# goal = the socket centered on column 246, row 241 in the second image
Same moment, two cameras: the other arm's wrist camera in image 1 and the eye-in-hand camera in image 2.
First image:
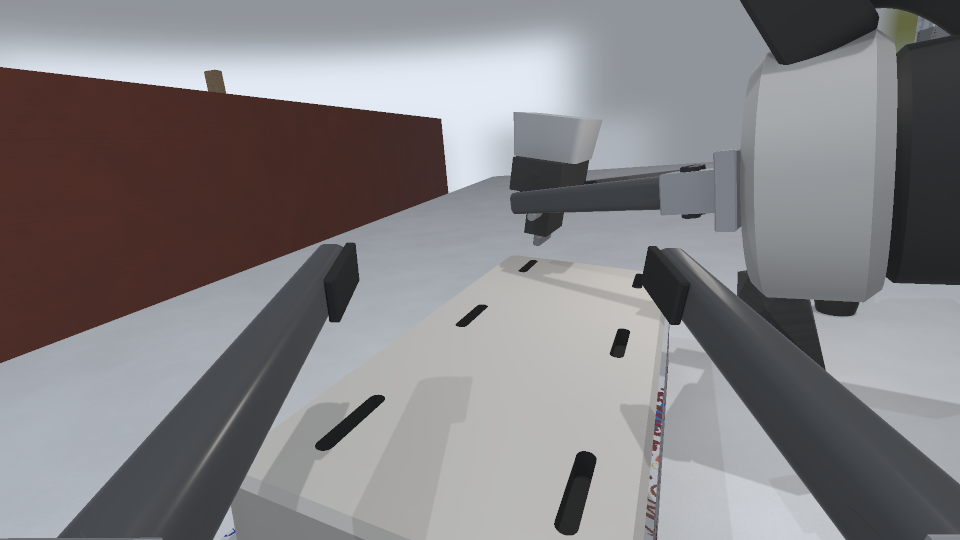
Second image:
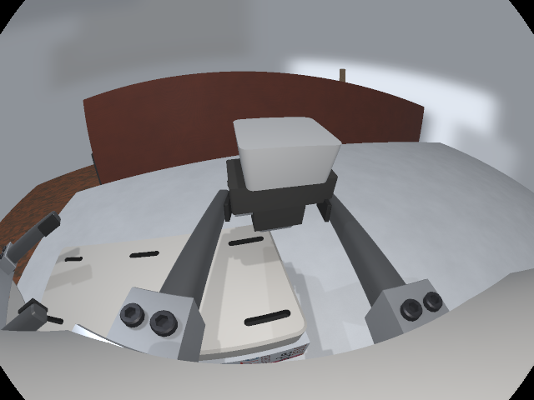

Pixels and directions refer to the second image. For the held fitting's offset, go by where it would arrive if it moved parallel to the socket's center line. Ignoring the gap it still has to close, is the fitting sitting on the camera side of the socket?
No
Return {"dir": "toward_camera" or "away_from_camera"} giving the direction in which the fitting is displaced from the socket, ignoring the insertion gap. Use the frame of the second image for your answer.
{"dir": "away_from_camera"}
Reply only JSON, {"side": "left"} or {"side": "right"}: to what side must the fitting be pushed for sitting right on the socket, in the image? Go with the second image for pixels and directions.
{"side": "left"}
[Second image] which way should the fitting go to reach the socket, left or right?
left
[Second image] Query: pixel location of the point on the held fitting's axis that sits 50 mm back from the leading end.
(282,148)
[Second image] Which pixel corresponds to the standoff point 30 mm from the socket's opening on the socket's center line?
(243,200)
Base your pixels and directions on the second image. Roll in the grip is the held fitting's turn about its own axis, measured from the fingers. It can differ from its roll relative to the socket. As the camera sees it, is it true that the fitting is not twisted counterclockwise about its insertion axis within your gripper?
No
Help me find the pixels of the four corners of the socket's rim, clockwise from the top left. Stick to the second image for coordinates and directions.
(228,241), (262,235), (264,240), (229,246)
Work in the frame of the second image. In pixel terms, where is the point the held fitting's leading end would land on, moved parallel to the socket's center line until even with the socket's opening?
(275,237)
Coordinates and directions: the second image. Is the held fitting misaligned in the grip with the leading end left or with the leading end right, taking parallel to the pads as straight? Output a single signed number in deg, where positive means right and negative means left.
0
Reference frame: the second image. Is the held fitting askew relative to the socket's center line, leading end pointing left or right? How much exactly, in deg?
0°
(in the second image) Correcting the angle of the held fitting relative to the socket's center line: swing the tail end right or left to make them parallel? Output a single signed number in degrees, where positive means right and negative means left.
0
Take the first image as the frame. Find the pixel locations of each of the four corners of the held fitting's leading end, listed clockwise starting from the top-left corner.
(532,244), (545,236), (551,237), (538,246)
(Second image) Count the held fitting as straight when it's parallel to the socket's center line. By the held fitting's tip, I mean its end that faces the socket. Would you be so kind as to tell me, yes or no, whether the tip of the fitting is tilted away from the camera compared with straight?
Yes
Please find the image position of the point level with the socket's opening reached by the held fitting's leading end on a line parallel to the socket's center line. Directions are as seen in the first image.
(541,256)
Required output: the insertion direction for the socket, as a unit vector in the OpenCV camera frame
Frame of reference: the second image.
[-0.02, 0.81, 0.59]
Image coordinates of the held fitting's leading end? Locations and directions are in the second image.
(275,227)
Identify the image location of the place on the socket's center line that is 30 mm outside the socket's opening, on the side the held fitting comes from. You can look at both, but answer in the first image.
(531,201)
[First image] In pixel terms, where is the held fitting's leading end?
(542,240)
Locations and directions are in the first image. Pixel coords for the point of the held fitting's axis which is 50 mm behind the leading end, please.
(557,135)
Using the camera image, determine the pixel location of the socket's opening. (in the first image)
(528,265)
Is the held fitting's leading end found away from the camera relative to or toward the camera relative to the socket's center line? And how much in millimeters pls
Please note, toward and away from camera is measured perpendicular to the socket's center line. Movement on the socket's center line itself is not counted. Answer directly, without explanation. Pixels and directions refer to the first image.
away, 16.6 mm
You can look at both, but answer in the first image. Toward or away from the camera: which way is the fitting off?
Away from the camera
